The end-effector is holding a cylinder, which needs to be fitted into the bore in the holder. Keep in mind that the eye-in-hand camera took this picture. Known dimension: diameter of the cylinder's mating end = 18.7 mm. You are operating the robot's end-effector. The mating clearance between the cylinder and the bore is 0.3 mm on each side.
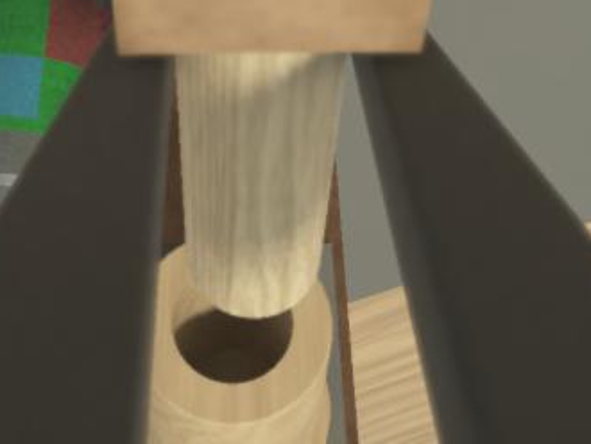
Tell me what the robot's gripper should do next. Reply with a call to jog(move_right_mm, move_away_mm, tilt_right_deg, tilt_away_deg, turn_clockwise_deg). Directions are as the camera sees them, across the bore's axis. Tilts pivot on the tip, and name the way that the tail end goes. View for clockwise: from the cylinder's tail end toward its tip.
jog(-2.8, 1.7, 0, 0, 0)
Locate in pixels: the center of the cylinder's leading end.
(253, 252)
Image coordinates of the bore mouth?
(232, 322)
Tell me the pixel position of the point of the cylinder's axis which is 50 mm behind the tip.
(261, 41)
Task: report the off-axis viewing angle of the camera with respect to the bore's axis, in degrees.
23°
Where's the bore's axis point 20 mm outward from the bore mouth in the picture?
(233, 265)
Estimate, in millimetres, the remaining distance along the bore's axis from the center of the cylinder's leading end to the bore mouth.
28 mm
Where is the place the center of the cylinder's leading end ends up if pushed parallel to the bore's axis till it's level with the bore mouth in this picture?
(250, 333)
